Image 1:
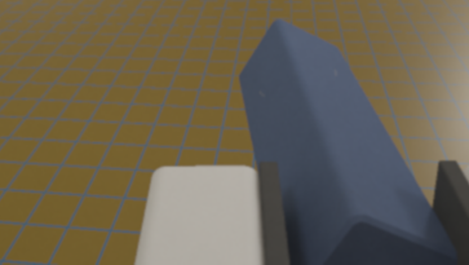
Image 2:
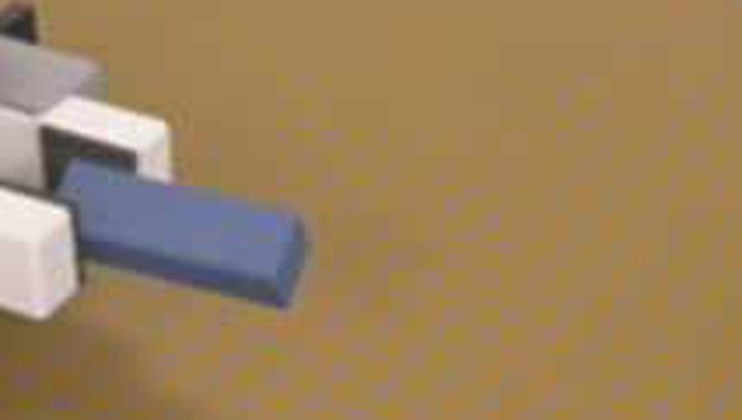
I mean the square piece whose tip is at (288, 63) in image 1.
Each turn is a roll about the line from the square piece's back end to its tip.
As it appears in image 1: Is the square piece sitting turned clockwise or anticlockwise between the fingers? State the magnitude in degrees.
Clockwise, 31 deg
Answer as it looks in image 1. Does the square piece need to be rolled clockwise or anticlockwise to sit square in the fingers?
Anticlockwise
